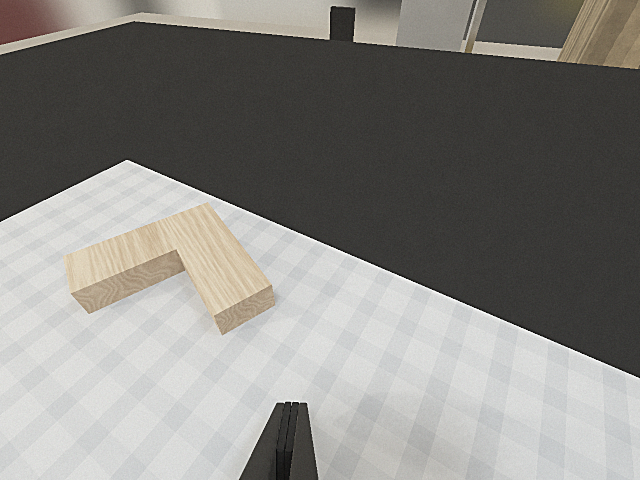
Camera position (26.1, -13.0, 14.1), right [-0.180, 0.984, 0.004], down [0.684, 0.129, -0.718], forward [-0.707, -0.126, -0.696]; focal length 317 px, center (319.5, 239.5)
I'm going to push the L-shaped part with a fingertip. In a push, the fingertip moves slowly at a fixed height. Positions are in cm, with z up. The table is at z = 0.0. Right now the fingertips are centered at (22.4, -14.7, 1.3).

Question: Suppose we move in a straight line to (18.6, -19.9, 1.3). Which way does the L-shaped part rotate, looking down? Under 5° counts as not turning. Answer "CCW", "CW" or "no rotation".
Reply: no rotation
